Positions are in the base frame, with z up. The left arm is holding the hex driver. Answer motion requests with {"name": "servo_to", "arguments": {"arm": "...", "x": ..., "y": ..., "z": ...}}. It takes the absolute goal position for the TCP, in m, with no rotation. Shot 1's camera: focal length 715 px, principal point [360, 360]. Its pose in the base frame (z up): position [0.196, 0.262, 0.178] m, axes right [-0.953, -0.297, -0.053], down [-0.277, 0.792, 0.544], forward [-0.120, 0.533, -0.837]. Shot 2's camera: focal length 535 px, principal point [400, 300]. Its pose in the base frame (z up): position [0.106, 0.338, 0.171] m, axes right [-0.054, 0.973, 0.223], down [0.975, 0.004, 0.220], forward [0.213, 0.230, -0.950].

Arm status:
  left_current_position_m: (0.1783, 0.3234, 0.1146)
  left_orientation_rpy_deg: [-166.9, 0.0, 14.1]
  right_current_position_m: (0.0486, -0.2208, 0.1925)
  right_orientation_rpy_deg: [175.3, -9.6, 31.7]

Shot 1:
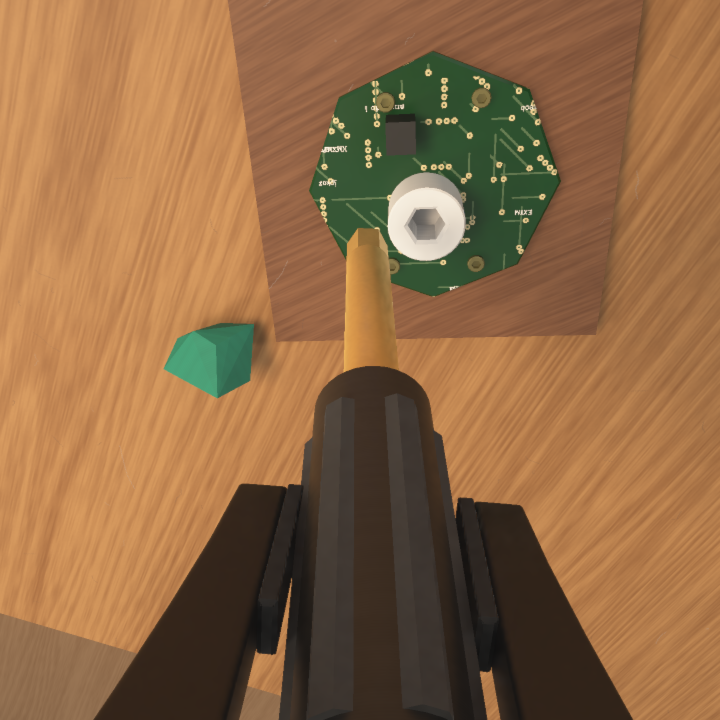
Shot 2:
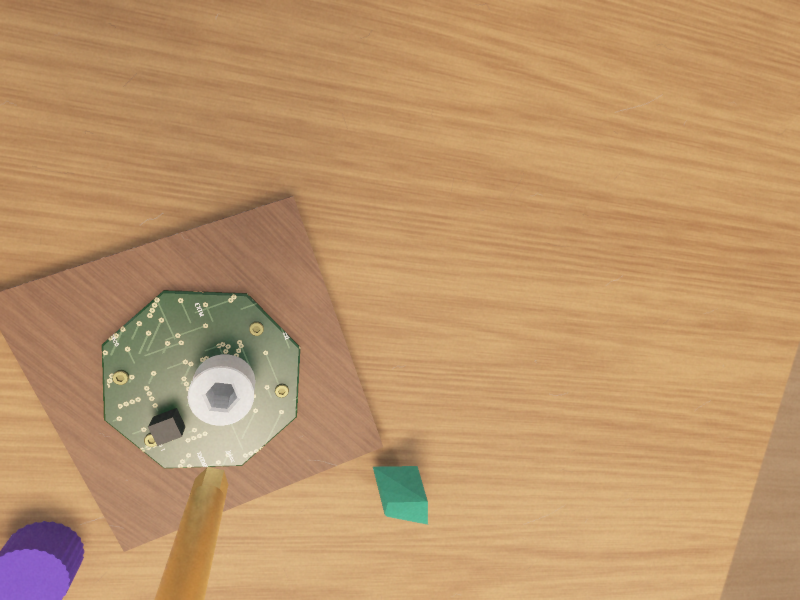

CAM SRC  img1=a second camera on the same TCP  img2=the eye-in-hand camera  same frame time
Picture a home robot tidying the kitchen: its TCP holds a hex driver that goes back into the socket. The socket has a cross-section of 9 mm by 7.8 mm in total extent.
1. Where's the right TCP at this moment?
(0.0486, -0.2208, 0.1925)

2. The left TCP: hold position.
{"name": "servo_to", "arguments": {"arm": "left", "x": 0.1783, "y": 0.3234, "z": 0.1146}}

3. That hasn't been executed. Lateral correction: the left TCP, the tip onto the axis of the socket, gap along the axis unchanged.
{"name": "servo_to", "arguments": {"arm": "left", "x": 0.1643, "y": 0.3239, "z": 0.1146}}
